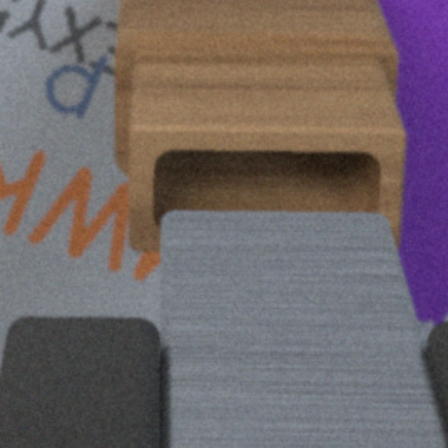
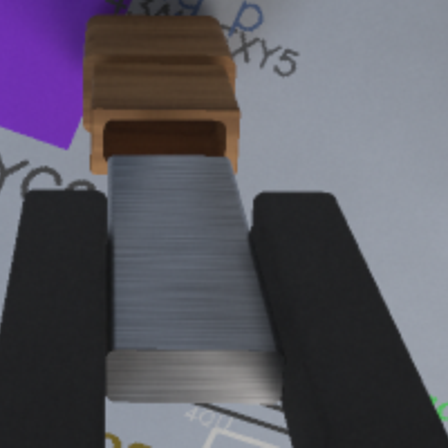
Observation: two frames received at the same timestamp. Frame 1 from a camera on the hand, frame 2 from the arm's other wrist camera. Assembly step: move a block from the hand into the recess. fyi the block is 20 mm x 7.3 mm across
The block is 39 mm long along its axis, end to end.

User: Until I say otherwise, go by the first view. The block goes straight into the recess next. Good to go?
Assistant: Yes. It's lined up and straight, so guide it straight in.
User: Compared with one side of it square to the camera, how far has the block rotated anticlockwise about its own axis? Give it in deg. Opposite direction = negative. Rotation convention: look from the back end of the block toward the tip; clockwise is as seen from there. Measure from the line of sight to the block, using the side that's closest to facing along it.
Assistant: -8.7
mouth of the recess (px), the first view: (266, 192)
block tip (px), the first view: (274, 248)
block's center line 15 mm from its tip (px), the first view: (288, 357)
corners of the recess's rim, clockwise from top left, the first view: (153, 149), (382, 151), (377, 235), (152, 232)
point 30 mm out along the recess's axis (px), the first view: (295, 406)
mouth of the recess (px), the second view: (164, 142)
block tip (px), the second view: (168, 175)
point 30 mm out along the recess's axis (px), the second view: (180, 261)
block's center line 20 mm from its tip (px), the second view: (179, 260)
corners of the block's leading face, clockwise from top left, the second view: (107, 154), (231, 156), (229, 196), (107, 194)
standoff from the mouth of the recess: 10 mm
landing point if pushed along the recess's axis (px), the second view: (164, 143)
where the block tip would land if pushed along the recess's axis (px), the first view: (266, 190)
